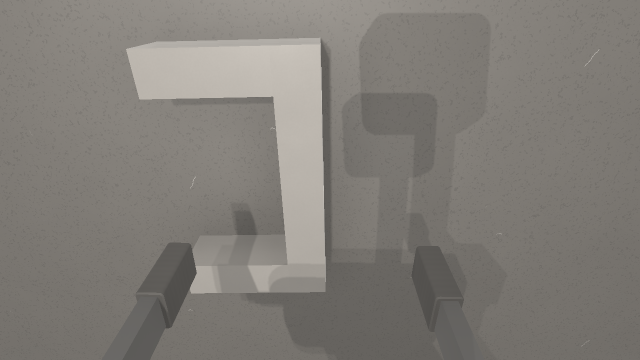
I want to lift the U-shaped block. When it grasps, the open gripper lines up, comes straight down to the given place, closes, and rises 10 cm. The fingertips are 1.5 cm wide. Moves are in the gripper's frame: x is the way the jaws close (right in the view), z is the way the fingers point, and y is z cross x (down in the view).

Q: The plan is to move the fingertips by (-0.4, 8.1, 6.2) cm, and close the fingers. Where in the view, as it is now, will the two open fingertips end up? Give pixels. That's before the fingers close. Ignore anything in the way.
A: (236, 289) and (372, 291)

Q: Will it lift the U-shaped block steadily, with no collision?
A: No
